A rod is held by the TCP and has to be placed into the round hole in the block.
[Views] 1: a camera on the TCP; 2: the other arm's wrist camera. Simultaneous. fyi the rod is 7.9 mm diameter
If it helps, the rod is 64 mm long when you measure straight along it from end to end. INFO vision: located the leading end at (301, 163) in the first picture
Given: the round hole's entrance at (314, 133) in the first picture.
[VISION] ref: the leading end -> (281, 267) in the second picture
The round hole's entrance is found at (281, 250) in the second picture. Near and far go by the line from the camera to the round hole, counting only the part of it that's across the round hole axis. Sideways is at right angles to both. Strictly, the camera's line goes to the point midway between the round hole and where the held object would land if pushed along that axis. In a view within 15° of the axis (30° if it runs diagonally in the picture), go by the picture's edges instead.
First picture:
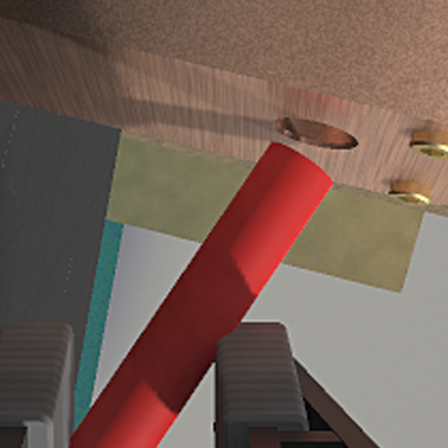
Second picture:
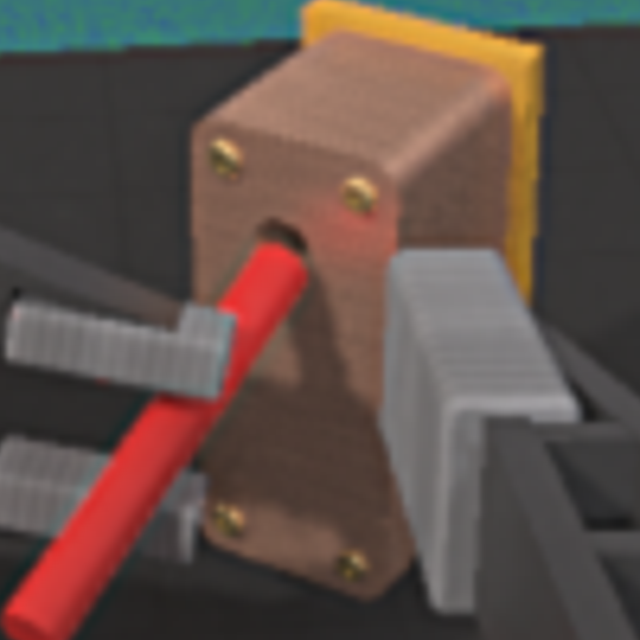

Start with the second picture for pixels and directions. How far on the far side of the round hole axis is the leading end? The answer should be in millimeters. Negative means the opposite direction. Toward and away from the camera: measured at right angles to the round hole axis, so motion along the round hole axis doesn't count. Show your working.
The second picture: leading end at (281, 267), round hole at (281, 250)
The first picture: leading end at (301, 163), round hole at (314, 133)
Let g be the gap along the axis, d the offset away from the second picture's camera, and s the offset downward in the second picture
s ≈ 1.8 mm
In the second picture it looks 1.4 mm out along the axis: 0.67 g + 0.75 d = 1.4
In the first picture it looks 3.4 mm out along the axis: 0.96 g - 0.18 d + 0.21 s = 3.4
Solving: g = 3.0 mm, d = -0.8 mm
Answer: -0.8
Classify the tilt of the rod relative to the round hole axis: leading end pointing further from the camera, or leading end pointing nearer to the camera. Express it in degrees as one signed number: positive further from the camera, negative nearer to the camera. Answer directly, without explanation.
-14
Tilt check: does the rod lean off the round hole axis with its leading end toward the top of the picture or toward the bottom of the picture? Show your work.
Leading end at (281, 267)
50 mm back along its center line: (88, 550)
If it were straight, that would be at (62, 447)
The difference has a component of 98.4 px toward the bottom of the picture
At about 8.31 px/mm, that's 98.4 / 8.31 = 11.8 mm
Its back end leans asin(11.8 / 50) = 14° that way, so its leading end points toward the top of the picture
Answer: Up
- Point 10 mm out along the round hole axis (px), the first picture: (291, 224)
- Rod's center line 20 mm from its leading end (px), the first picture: (196, 319)
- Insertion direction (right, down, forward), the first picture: [0.26, -0.95, 0.19]
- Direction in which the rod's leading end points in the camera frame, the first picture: [0.56, -0.82, 0.13]
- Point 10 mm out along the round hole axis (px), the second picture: (241, 282)
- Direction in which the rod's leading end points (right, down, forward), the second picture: [0.51, -0.65, 0.56]
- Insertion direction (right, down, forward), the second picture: [0.57, -0.37, 0.73]
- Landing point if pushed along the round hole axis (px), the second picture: (293, 257)
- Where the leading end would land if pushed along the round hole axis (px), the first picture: (308, 137)
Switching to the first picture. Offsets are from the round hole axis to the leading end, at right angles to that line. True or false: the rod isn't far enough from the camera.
False
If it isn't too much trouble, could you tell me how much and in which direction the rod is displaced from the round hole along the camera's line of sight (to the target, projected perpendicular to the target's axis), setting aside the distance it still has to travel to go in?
1.9 mm away from the camera
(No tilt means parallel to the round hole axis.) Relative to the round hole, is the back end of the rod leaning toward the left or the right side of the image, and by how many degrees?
Toward the left side, 19 degrees
